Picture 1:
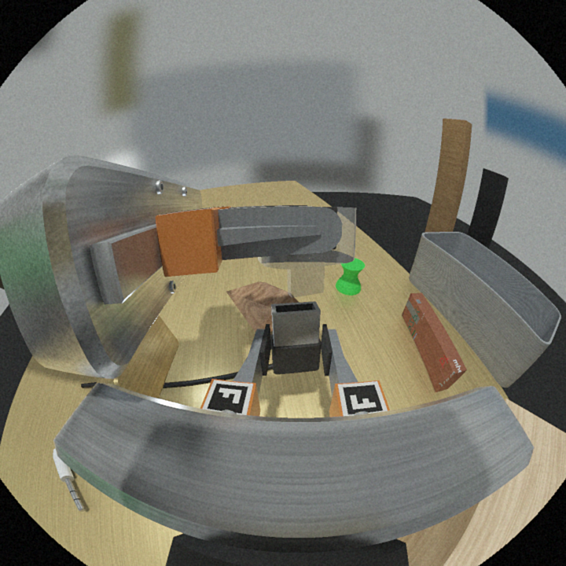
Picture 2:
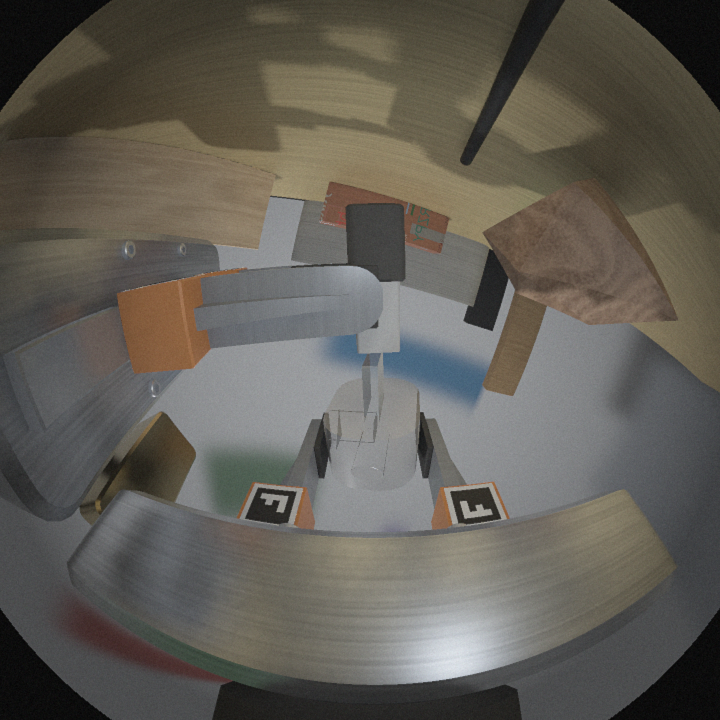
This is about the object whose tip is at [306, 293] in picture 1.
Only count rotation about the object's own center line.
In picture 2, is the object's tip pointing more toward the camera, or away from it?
toward

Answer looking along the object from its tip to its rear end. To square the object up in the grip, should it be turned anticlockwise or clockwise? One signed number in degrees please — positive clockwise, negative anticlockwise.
-8

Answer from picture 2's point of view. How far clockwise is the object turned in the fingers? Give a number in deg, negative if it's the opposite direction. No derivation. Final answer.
8

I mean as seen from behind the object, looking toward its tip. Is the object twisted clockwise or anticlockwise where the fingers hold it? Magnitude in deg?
anticlockwise, 8°

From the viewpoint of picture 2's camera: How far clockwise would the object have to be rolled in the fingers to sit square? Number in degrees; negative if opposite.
-8
